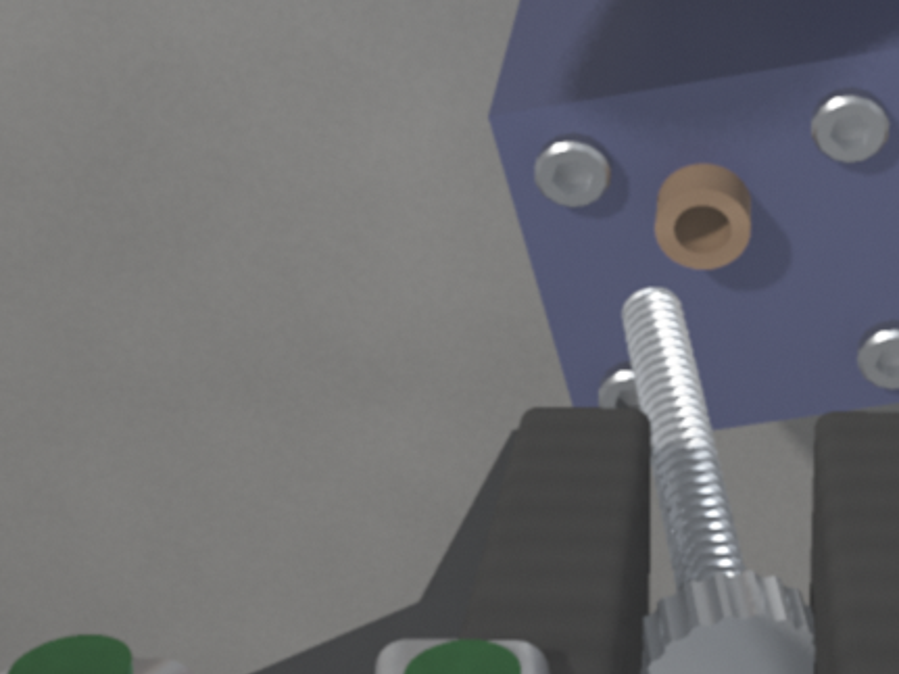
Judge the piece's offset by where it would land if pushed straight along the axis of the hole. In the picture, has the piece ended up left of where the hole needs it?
Yes

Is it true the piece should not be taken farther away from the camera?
No

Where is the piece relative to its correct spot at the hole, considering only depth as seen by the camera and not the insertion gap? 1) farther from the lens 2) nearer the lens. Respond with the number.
2

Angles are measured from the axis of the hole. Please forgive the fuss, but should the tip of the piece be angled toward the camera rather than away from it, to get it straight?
No

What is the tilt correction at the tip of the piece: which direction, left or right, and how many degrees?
Right, 11.4°
